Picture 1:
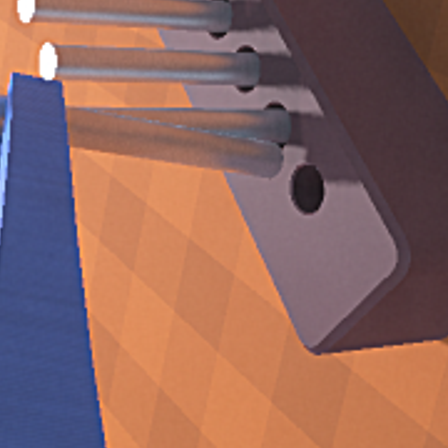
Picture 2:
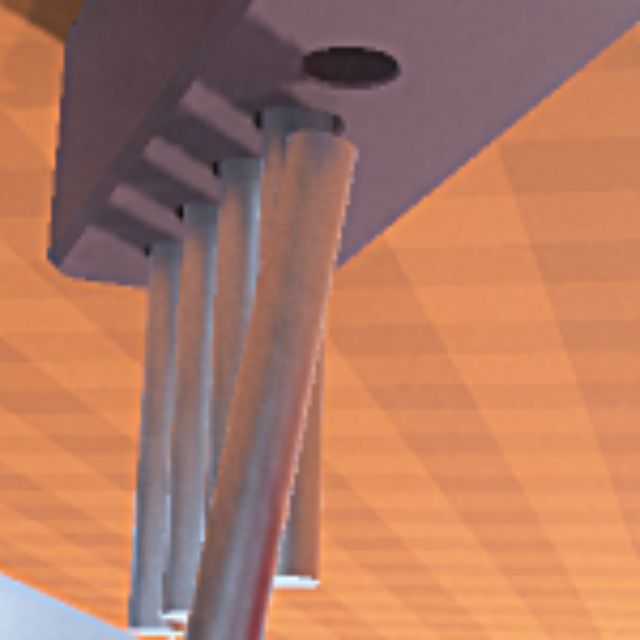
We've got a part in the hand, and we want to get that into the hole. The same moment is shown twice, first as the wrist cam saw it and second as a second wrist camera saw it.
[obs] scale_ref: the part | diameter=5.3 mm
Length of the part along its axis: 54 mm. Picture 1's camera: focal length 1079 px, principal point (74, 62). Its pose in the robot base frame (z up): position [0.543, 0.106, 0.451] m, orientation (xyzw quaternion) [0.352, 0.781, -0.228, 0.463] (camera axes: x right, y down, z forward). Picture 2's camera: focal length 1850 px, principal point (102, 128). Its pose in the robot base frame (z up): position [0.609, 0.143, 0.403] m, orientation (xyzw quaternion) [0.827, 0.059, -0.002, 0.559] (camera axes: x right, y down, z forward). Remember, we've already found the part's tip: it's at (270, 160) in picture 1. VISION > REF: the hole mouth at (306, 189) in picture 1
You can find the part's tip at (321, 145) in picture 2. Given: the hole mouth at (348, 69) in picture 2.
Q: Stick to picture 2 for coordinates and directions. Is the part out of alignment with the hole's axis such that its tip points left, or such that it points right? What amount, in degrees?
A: Right, 9°
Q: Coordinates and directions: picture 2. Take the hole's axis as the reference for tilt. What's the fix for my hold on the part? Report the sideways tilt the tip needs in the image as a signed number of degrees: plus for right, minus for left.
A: -9°
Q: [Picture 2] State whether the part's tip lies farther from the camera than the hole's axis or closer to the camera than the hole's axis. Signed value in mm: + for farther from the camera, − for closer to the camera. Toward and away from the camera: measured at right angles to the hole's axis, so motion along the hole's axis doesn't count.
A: 5
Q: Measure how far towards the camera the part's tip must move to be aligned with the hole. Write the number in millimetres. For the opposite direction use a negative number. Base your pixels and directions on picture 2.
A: 5
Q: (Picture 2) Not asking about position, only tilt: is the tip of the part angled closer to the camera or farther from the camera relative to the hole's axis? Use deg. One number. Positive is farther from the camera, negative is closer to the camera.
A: 0
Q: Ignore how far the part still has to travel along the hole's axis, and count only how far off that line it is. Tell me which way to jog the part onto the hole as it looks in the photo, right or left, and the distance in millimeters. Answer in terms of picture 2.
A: Right, 2 millimeters
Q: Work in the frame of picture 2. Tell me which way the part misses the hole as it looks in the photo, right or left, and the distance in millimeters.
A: Left, 2 millimeters
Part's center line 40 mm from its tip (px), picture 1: (37, 121)
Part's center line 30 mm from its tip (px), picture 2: (242, 545)
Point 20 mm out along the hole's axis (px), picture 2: (342, 335)
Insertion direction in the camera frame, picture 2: [0.07, -0.92, 0.38]
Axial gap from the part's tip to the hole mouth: 4 mm
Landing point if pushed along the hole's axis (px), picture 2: (322, 95)
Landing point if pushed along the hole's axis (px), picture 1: (292, 160)
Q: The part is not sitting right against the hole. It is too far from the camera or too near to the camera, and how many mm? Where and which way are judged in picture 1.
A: Too far from the camera, by 3 mm.
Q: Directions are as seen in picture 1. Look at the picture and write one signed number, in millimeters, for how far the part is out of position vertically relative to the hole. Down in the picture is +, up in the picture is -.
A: -4 mm
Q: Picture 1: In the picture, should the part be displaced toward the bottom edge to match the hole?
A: Yes
